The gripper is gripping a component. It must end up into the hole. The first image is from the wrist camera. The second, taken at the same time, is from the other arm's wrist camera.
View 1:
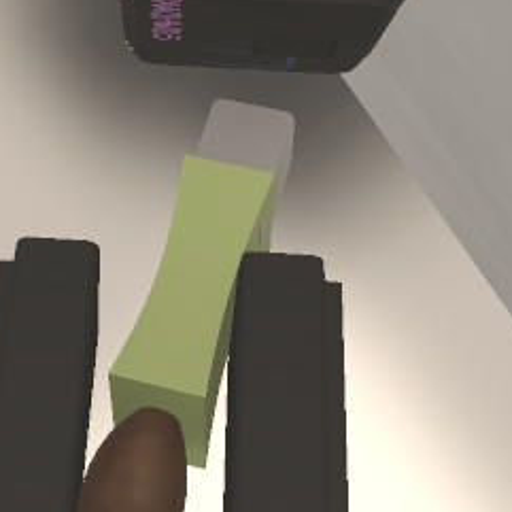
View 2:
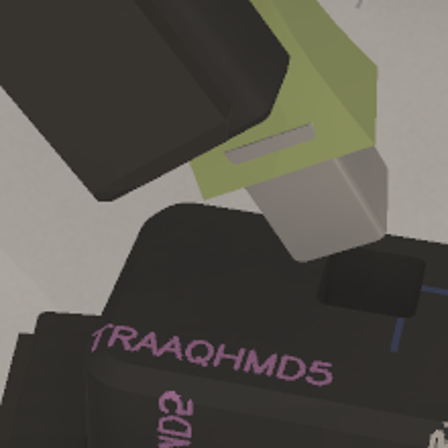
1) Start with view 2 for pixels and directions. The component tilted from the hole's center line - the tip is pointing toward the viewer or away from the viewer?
away

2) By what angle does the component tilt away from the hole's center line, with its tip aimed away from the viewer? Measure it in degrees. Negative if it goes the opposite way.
+12

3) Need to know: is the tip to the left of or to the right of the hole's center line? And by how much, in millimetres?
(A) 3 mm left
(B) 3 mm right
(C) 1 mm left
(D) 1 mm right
A

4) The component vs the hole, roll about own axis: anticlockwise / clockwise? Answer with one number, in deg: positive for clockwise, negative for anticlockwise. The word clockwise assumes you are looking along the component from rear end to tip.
-6

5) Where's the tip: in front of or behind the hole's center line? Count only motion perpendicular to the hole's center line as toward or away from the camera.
in front

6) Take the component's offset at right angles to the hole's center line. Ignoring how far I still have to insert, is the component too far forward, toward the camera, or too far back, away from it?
It's too far forward.

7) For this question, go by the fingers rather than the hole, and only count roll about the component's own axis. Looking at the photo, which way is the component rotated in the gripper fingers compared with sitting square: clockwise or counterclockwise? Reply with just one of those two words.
counterclockwise
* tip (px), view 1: [253, 129]
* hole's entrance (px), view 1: [294, 48]
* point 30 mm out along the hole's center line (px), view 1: [271, 397]
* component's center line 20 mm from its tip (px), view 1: [189, 326]
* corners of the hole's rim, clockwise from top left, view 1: [254, 37], [341, 41], [332, 58], [249, 54]
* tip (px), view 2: [342, 216]
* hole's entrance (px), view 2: [371, 280]
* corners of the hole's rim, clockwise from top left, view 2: [331, 243], [427, 259], [414, 320], [313, 302]
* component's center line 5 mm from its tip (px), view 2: [311, 167]
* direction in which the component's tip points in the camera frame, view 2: [0.49, 0.57, 0.66]
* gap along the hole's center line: 8 mm
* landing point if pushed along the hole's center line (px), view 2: [333, 301]
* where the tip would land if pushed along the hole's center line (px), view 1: [259, 40]
